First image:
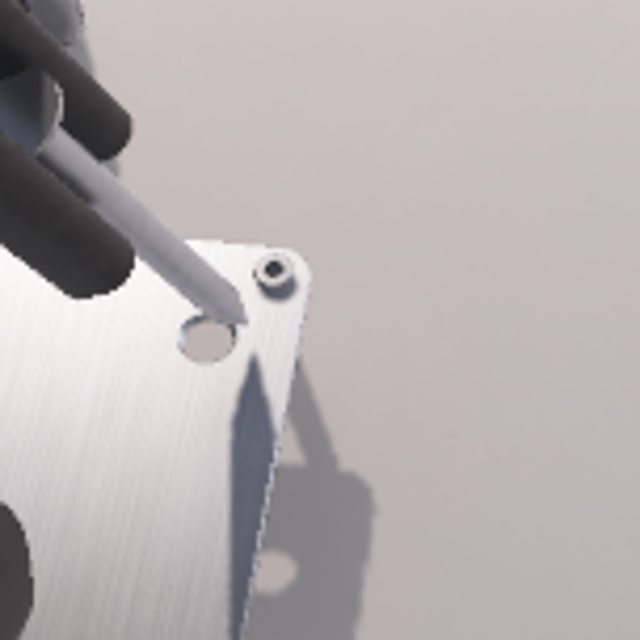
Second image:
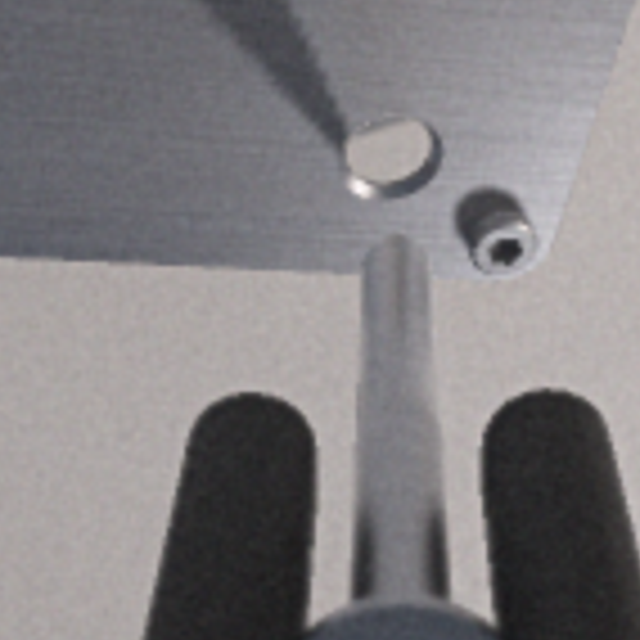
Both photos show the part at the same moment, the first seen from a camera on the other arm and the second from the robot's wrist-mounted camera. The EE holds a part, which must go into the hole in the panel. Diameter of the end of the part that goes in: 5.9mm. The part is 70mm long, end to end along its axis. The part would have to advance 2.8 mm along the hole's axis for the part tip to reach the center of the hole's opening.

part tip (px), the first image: (246, 324)
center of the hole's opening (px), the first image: (207, 337)
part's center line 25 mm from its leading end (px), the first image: (174, 261)
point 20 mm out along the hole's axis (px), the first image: (193, 261)
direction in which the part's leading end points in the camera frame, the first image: [0.26, 0.31, 0.91]
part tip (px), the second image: (396, 233)
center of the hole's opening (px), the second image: (391, 158)
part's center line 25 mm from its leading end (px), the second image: (398, 350)
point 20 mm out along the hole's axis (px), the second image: (433, 309)
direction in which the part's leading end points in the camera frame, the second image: [-0.01, -0.39, 0.92]
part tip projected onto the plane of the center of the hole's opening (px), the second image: (391, 213)
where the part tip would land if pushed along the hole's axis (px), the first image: (248, 334)
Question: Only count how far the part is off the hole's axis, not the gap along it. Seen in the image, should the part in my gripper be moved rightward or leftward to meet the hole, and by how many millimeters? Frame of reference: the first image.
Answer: Leftward, 6 mm
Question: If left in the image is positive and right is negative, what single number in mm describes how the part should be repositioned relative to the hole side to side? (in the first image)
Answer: +6 mm
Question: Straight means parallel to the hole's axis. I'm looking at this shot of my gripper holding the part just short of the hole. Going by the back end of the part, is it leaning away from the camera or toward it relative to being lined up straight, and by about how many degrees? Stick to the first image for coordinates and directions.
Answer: Toward the camera, 7.2°
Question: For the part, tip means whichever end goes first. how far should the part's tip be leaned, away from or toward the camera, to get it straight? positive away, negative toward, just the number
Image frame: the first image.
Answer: -7.2°
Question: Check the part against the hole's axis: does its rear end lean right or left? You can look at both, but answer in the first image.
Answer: left
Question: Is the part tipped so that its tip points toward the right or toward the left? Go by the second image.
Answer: Its tip points toward the right.
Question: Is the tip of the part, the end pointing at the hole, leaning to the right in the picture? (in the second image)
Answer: Yes
